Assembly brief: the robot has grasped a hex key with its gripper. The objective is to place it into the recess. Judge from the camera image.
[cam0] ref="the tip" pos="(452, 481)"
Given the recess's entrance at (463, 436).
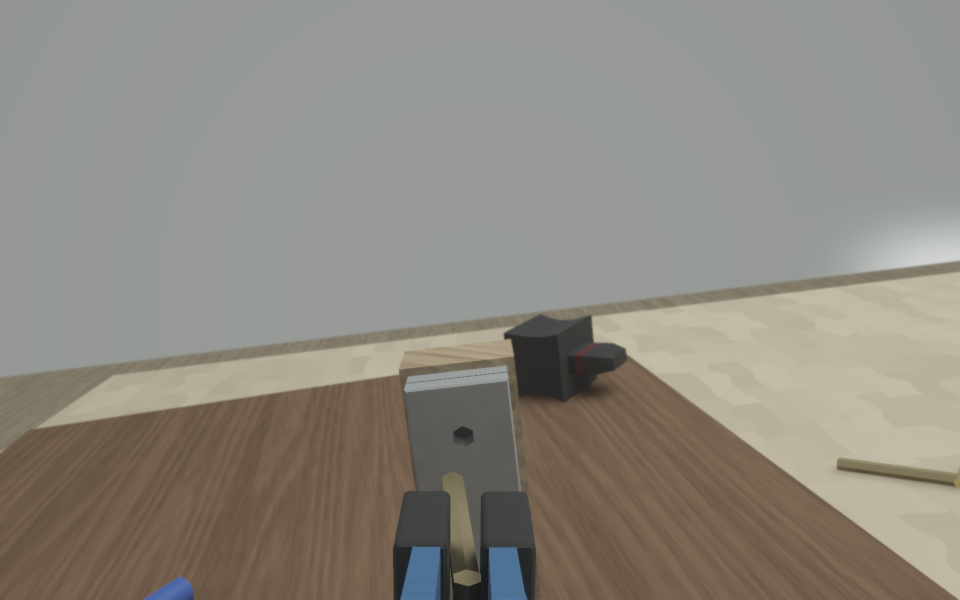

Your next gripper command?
Swing the hex key's tail end 5° to the left, pivoting on its tip. Turn it 7° anticlockwise, as seen from its tail end. Move the hex key 1.6 mm to the right and 3.3 mm toward the viewer. Then guide it straight in.
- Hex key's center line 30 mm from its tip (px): (464, 569)
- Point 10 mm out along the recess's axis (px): (462, 456)
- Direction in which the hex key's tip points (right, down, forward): [-0.09, -0.19, 0.98]
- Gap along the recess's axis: 14.0 mm
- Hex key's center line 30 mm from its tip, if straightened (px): (446, 568)
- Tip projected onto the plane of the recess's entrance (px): (454, 452)
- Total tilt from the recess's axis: 5°
